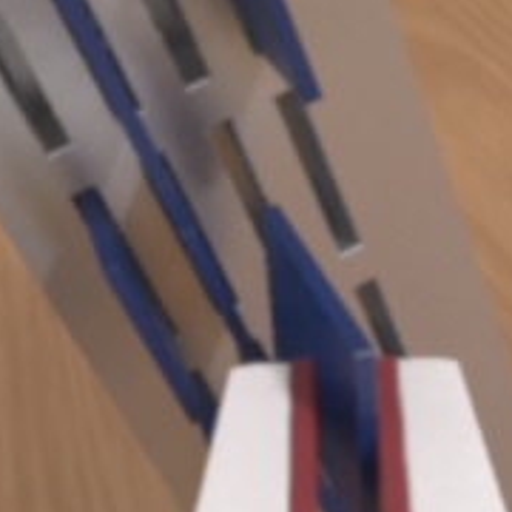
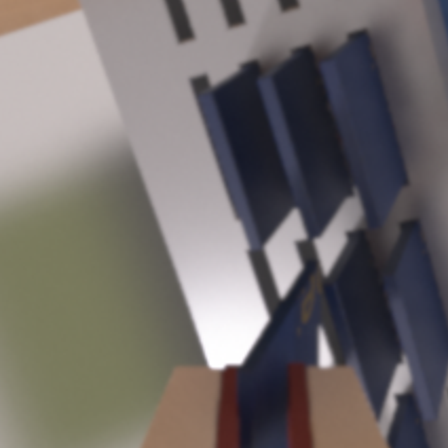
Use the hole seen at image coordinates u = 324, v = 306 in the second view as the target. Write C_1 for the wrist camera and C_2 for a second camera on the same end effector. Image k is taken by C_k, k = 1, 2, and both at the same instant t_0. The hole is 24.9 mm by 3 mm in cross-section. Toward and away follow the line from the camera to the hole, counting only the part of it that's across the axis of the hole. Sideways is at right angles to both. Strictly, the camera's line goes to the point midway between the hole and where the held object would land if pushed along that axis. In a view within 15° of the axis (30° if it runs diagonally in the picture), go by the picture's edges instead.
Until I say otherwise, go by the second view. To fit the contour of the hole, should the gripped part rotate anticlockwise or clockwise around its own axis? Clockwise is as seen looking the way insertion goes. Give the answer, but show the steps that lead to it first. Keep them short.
Across its leading end, its midline runs from [307, 329] to [320, 331]
Matched to the hole, that would run from [307, 331] to [320, 329]
So it's rolled about 17° clockwise
Answer: Anticlockwise
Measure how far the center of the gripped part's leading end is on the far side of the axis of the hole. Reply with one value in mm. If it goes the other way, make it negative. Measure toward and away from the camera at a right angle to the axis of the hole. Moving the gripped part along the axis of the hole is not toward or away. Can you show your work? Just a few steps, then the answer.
The second view: leading end at [314, 330], hole at [324, 306]
The first view: leading end at [276, 294], hole at [256, 207]
Let g be the gap along the axis, d the offset away from the second view's camera, and s the offset to the right in the second view
s ≈ 0.3 mm
In the second view it looks 3.9 mm out along the axis: 0.51 g + 0.86 d = 3.9
In the first view it looks 10.0 mm out along the axis: 0.5 g - 0.58 d - 0.64 s = 10.0
Solving: g = 15.2 mm, d = -4.5 mm
Answer: -4.5
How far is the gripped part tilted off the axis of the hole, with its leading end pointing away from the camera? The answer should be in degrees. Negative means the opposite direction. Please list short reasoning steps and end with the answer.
If it were straight, the gripped part would be seen about 32° from end-on
It's seen about 32° from end-on
Its tail end leans 32 - 32 = 0°
Answer: 0
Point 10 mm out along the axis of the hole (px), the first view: [278, 242]
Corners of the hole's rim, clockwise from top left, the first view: [207, 131], [229, 120], [300, 275], [280, 286]
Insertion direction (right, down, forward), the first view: [-0.33, -0.49, 0.81]
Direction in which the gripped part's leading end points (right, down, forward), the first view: [-0.33, -0.49, 0.81]
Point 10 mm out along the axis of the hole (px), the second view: [309, 334]
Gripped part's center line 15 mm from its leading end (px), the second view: [286, 382]
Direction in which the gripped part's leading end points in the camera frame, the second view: [0.31, -0.35, 0.88]
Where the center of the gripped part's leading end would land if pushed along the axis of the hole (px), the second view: [337, 287]
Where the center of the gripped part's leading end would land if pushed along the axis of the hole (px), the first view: [243, 237]
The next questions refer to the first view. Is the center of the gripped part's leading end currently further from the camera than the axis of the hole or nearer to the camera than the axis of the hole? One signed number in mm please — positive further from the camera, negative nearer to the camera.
2.9
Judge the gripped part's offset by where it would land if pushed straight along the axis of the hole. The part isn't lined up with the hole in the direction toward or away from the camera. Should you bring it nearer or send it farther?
Nearer
